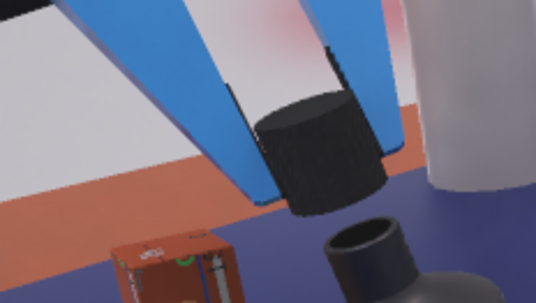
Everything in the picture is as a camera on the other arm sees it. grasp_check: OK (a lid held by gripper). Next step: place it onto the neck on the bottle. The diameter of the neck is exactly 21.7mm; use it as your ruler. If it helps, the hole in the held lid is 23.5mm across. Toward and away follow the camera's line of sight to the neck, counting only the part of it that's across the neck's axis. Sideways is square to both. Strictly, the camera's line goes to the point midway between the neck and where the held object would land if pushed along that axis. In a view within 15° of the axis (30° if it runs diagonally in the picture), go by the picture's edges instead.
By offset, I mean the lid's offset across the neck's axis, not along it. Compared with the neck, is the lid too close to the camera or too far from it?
Too far
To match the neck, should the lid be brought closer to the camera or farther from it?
Closer
